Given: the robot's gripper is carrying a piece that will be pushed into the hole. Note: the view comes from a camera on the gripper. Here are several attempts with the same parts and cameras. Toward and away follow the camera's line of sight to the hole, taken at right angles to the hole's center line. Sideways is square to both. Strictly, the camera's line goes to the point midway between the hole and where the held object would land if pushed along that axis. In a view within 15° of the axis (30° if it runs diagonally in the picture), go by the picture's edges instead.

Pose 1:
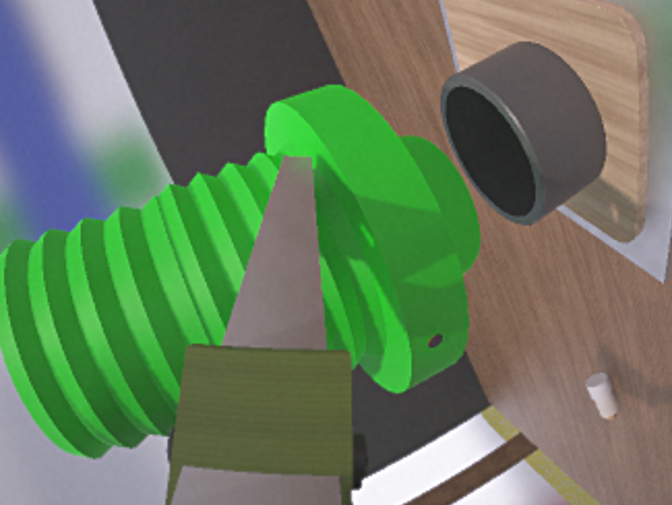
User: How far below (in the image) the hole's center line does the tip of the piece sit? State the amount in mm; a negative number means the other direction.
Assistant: 3.4

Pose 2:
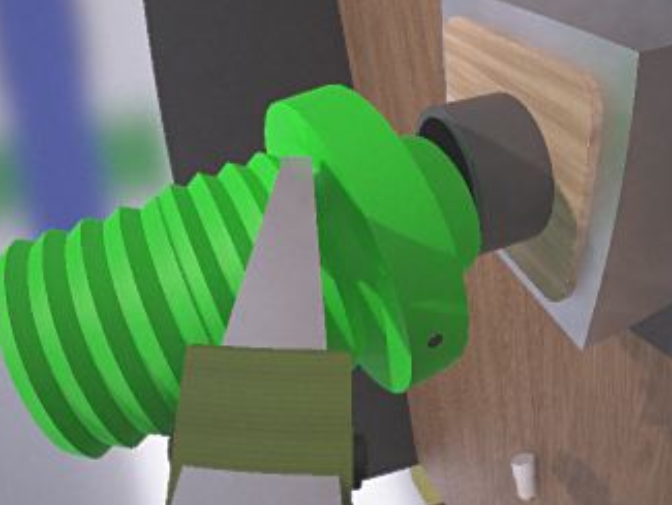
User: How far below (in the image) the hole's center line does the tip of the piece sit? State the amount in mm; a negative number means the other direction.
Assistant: 3.5

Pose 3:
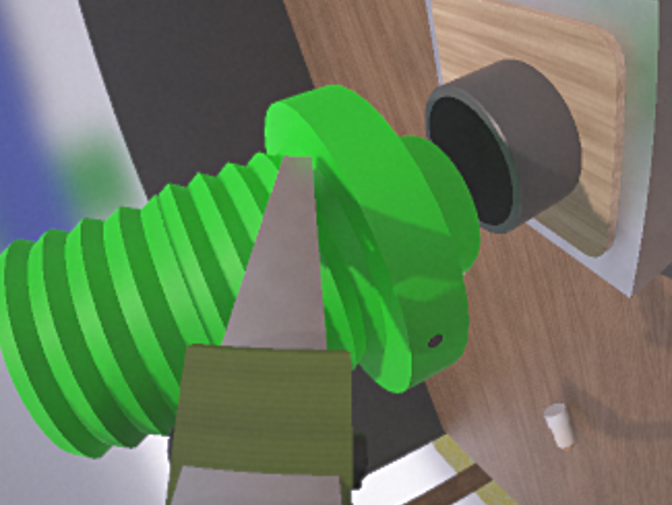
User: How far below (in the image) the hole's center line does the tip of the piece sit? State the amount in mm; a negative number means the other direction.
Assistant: 4.6

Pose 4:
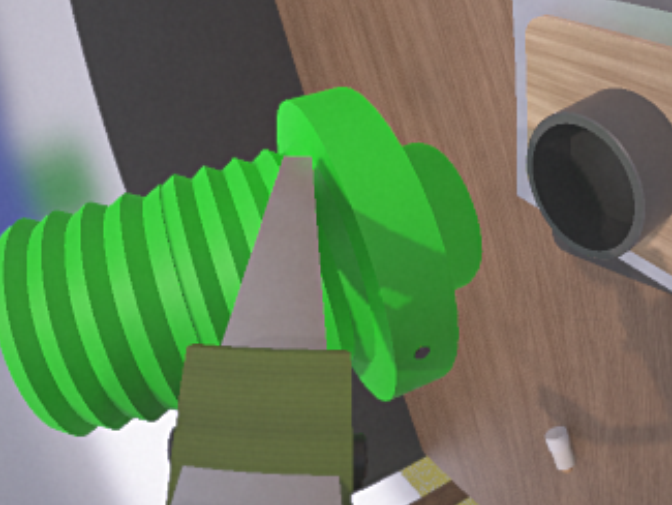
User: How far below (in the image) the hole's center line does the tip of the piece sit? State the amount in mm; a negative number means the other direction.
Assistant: -9.7

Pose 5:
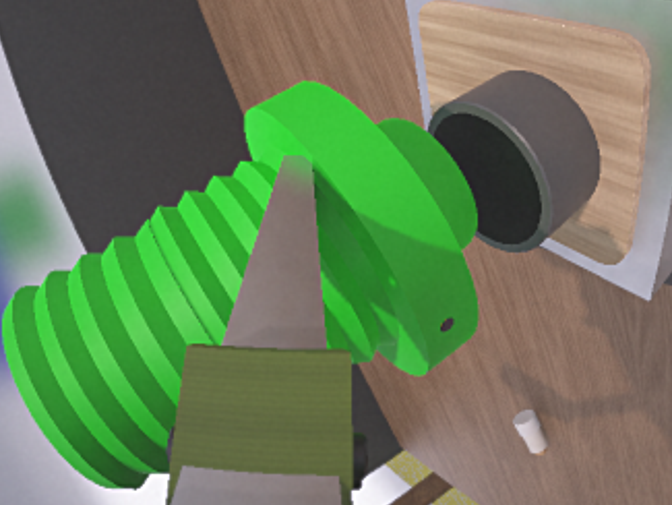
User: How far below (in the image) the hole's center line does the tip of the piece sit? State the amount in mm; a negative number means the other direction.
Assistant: -6.1

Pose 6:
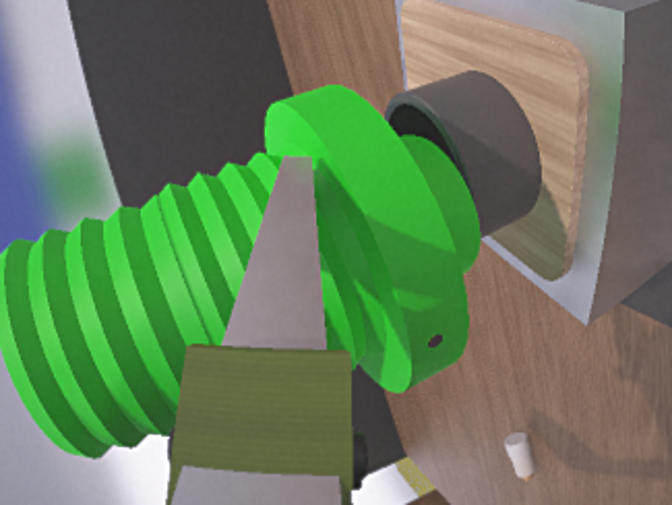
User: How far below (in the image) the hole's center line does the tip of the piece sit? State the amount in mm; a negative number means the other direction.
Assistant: 6.7

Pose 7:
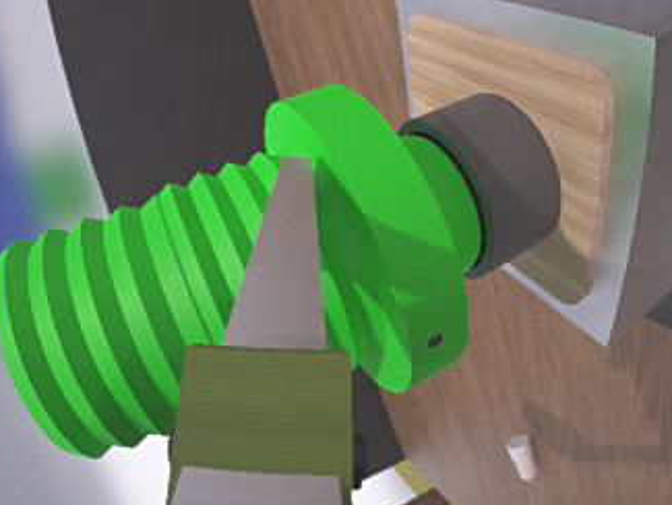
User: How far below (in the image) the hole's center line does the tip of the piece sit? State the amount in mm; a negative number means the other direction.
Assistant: 0.0

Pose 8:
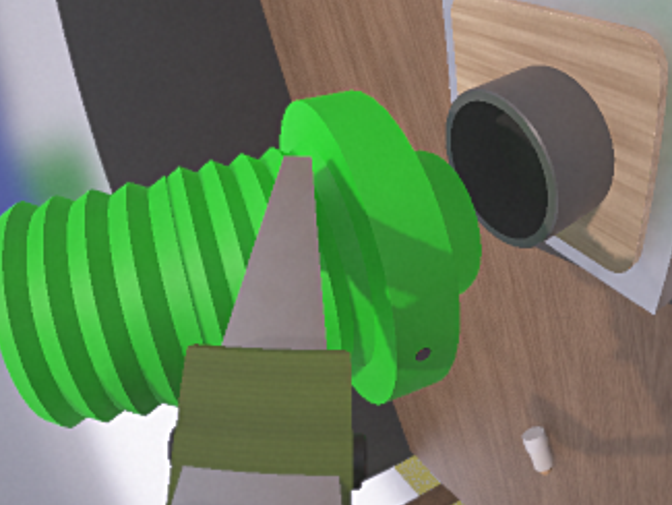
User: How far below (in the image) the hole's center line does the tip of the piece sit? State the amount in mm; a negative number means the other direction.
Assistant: 4.1
